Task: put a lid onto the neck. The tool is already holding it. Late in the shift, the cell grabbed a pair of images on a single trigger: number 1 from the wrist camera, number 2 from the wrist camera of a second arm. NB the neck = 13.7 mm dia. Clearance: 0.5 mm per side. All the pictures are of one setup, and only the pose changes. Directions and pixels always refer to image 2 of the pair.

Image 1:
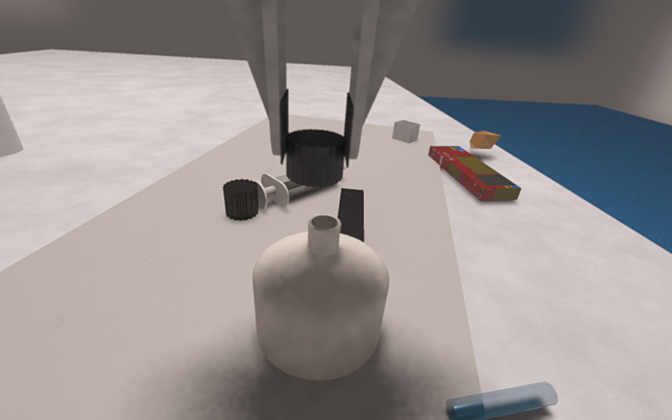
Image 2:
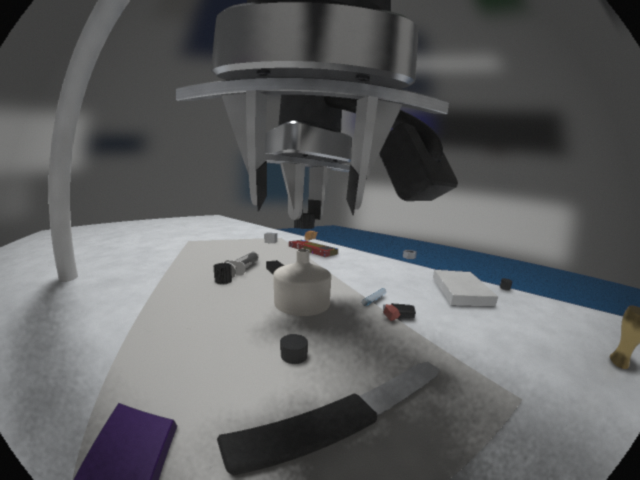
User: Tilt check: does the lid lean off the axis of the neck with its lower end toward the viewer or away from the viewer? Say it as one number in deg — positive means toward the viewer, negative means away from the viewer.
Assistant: 0
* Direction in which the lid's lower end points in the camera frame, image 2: [-0.04, 0.98, 0.18]

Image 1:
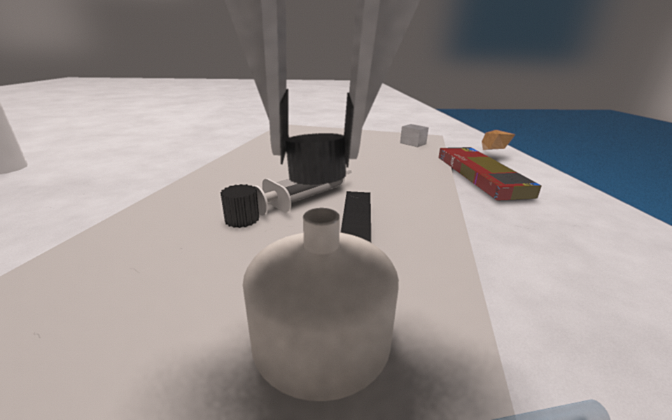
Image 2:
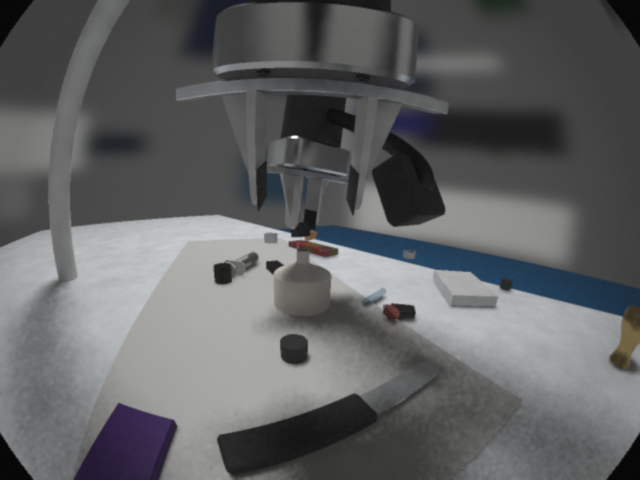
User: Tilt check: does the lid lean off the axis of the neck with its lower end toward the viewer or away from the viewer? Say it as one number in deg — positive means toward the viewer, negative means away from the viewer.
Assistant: 3
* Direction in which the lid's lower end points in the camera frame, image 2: [0.07, 0.99, 0.15]

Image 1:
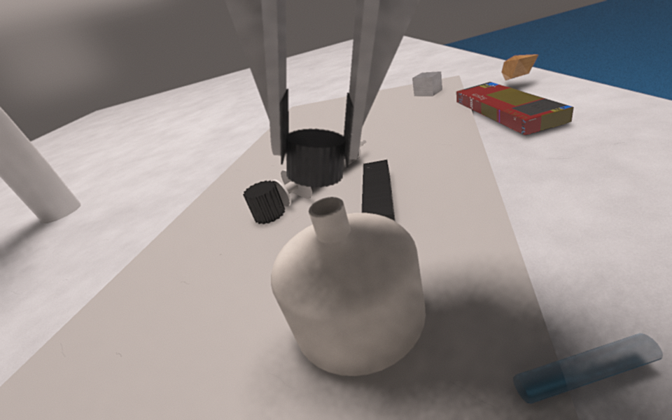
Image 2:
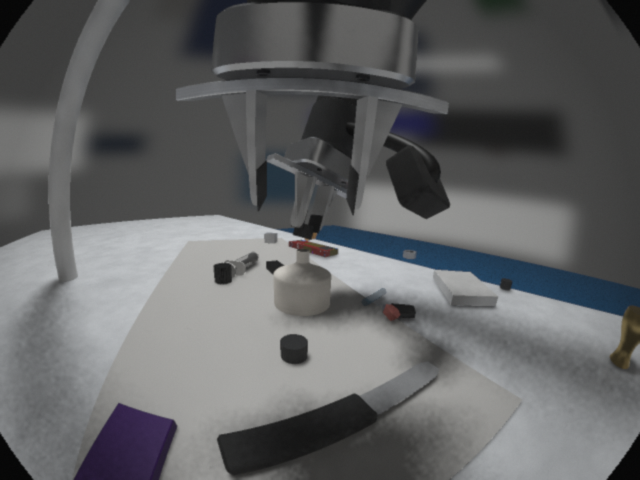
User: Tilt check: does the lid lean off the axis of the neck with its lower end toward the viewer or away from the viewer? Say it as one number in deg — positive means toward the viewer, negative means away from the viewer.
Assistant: 11
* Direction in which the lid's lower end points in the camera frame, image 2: [-0.26, 0.97, -0.03]

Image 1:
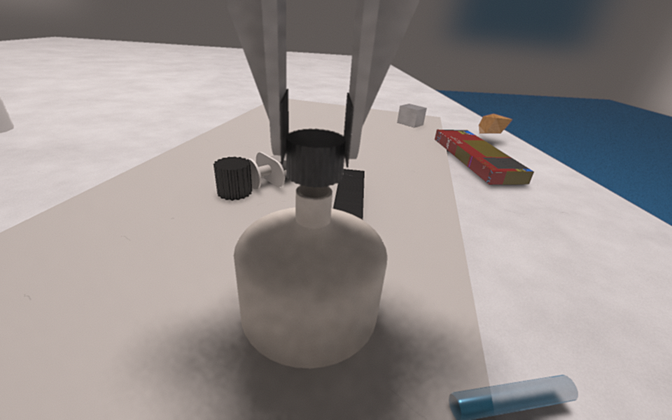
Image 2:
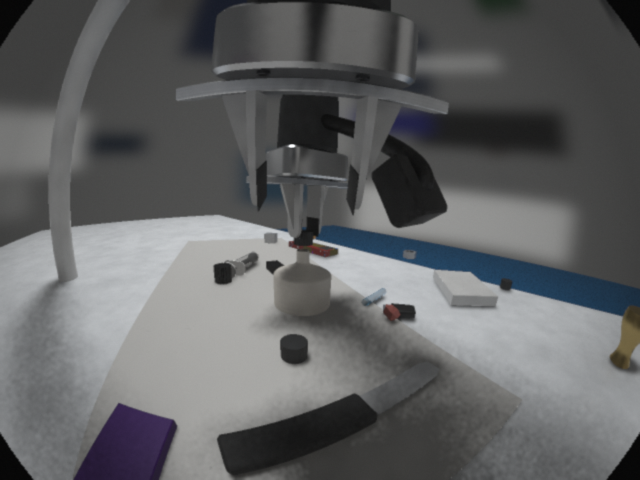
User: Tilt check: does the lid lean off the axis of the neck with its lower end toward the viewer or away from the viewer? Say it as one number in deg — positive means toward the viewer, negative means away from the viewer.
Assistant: 0
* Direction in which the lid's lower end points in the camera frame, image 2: [-0.04, 0.98, 0.18]

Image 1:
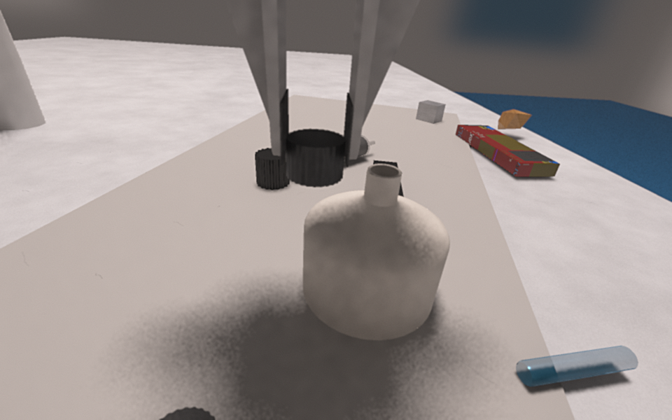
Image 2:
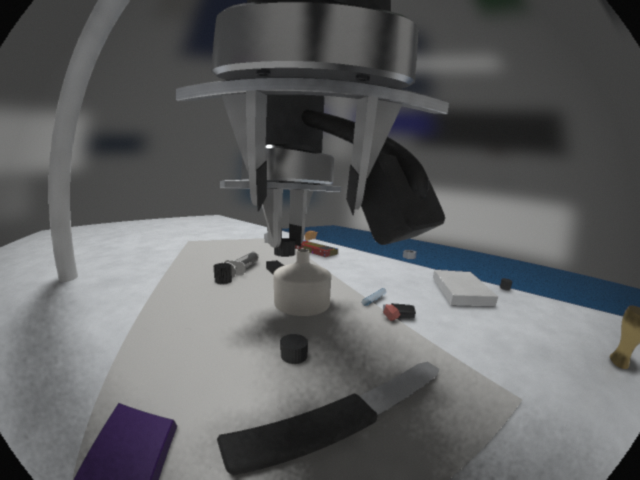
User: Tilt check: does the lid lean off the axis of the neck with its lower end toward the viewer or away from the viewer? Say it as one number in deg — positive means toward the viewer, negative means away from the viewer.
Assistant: 0
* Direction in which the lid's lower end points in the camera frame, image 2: [-0.04, 0.98, 0.18]
